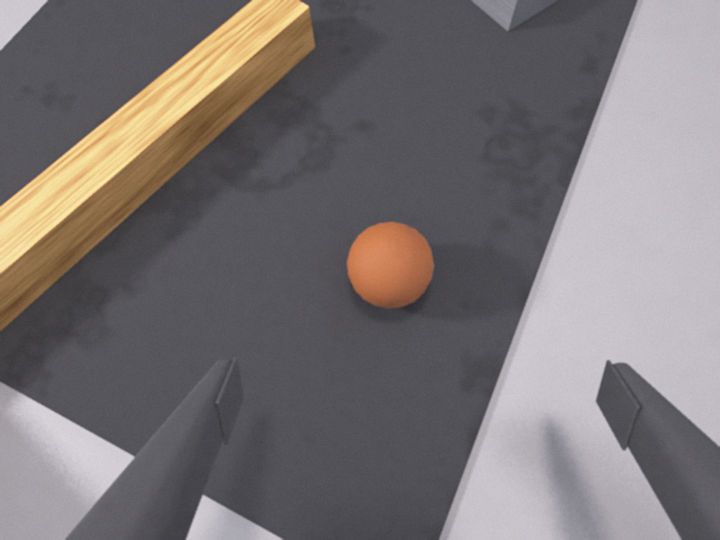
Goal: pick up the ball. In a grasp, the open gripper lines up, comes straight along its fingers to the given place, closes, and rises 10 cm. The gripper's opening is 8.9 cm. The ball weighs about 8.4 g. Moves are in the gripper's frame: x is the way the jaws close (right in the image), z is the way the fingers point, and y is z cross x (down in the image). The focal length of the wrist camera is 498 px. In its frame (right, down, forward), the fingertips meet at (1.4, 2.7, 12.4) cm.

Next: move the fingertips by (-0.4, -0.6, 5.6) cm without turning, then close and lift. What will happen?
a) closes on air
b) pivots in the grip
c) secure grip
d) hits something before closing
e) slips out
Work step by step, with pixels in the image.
Open fingertips: (265, 258) and (526, 258)
Their height above the table: 1.9 cm
Way in: clear.
The fingers overlap it by 1.3 cm from their tips.
Width at the pads: 2.9 cm
Once gripped, the pads press on it about 10° from head-on.
Weight: about 8.4 g
Center of mass: (390, 265)
The pads can hold that.
Answer: c

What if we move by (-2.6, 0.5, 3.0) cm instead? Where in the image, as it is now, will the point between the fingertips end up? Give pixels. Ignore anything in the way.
(326, 325)

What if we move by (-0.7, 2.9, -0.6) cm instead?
(389, 478)

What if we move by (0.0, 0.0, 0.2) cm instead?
(417, 374)

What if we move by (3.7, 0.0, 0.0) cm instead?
(570, 380)

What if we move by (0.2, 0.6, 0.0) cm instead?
(427, 397)

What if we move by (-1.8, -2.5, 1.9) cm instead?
(347, 255)
